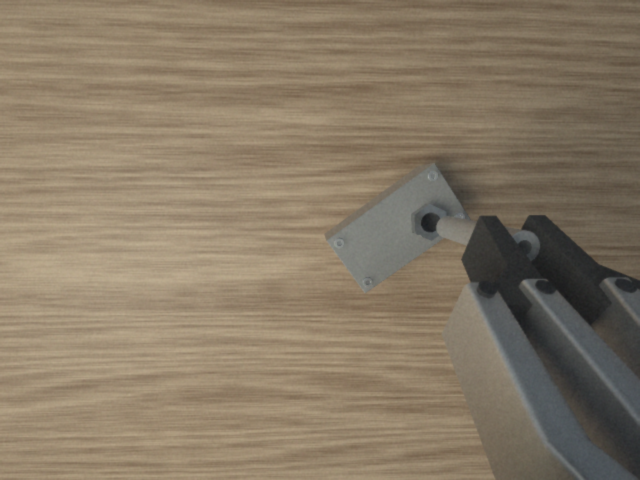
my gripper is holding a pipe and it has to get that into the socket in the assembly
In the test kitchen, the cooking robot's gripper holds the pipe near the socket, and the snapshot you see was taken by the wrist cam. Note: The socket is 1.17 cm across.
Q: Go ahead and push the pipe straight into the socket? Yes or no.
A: Yes. It's lined up and straight, so guide it straight in.

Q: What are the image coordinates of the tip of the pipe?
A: (447, 226)

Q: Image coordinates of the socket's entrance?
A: (430, 222)

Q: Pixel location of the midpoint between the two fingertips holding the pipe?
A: (500, 238)

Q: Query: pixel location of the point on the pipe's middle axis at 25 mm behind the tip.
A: (472, 233)

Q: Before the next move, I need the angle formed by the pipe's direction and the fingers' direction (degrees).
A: 32

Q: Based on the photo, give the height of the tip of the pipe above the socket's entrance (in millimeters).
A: 22.1

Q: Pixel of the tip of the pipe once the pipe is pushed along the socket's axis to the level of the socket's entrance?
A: (430, 222)

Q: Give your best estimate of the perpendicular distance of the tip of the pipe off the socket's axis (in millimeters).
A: 0.1
